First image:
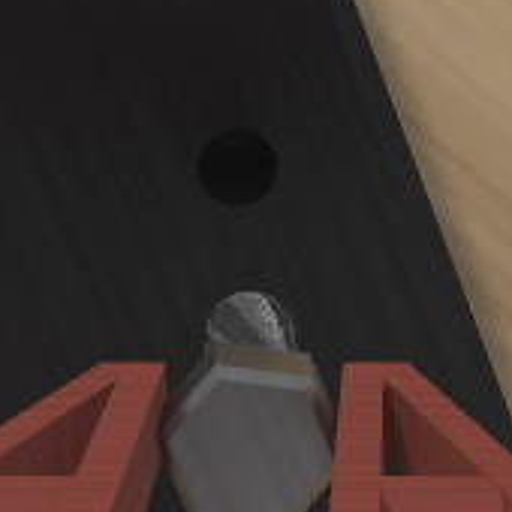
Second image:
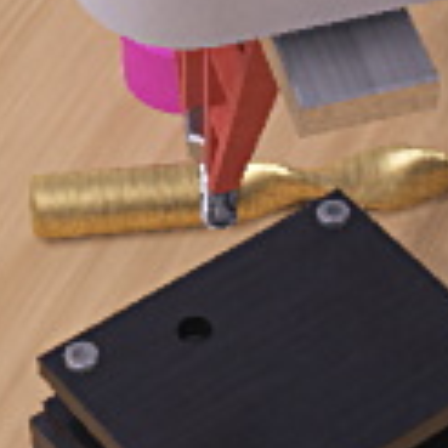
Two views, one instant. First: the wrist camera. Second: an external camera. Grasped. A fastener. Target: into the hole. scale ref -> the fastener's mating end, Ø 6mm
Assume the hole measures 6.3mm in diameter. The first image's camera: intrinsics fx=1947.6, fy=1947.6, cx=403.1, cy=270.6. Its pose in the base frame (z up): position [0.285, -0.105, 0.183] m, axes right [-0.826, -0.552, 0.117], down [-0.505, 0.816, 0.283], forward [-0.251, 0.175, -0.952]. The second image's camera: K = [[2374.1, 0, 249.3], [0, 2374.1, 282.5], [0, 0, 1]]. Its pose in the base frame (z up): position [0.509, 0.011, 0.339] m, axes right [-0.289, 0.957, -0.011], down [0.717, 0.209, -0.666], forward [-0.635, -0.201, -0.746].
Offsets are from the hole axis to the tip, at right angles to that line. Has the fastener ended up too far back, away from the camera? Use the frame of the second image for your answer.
Yes

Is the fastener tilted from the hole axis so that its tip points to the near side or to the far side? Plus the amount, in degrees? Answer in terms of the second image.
Far side, 2°

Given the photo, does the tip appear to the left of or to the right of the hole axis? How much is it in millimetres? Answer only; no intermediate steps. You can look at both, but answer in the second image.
Right, 4.8 mm

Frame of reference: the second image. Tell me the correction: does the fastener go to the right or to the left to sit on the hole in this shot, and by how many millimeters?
To the left, 4.8 millimeters

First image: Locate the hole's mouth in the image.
(237, 167)

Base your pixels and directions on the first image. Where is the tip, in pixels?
(250, 332)

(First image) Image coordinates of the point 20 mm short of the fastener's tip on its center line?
(251, 437)

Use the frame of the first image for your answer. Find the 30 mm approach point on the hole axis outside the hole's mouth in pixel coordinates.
(254, 276)

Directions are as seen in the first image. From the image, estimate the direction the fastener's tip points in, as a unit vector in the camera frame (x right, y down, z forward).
[-0.08, -0.27, 0.96]

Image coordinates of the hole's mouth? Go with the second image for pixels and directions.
(194, 329)

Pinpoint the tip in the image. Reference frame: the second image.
(219, 216)

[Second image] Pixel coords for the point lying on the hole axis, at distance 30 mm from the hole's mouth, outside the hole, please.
(189, 208)

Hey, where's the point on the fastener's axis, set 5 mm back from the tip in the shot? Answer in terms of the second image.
(218, 196)

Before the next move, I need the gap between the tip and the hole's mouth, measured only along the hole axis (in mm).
26.7 mm

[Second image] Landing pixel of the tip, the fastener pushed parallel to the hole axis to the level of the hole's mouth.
(222, 324)

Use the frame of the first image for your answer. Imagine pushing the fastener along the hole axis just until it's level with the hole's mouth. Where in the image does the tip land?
(235, 226)
